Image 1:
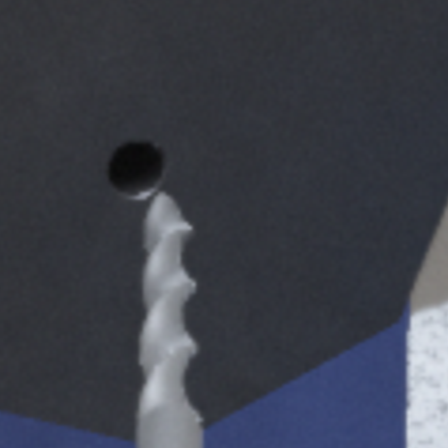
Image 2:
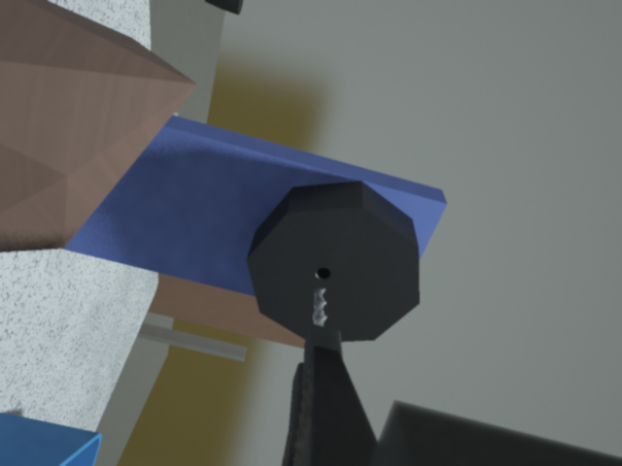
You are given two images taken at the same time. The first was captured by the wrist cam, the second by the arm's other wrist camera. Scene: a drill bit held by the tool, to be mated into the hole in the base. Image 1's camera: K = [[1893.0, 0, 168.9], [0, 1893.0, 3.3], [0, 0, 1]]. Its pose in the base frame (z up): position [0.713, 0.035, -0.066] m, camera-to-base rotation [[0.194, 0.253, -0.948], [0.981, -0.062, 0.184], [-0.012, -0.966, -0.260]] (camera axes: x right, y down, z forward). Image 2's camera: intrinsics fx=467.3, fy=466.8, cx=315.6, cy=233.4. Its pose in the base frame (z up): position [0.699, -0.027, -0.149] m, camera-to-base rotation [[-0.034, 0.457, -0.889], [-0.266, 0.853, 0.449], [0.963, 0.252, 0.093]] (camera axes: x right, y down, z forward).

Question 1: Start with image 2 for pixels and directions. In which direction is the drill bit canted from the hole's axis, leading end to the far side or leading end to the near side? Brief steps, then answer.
If it were straight, the drill bit would be seen about 40° from end-on
It's seen about 23° from end-on
Its tail end leans 40 - 23 = 17° to the near side, so its leading end points to the far side
Answer: Far side
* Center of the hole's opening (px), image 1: (136, 169)
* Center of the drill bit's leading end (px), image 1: (169, 214)
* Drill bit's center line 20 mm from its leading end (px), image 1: (169, 313)
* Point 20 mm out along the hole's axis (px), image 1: (202, 248)
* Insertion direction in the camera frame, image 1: [-0.29, -0.25, 0.93]
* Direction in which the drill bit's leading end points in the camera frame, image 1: [0.00, -0.28, 0.96]
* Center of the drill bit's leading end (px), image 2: (319, 290)
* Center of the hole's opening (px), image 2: (323, 273)
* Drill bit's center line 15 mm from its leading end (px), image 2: (319, 308)
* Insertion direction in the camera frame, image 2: [0.06, -0.54, 0.84]
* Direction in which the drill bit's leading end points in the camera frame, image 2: [0.00, -0.28, 0.96]
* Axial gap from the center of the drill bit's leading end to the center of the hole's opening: 9.6 mm
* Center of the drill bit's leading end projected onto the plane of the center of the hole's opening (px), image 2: (320, 273)
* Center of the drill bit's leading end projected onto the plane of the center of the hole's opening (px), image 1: (139, 178)
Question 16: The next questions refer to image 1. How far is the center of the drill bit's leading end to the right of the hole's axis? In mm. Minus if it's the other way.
+0.2
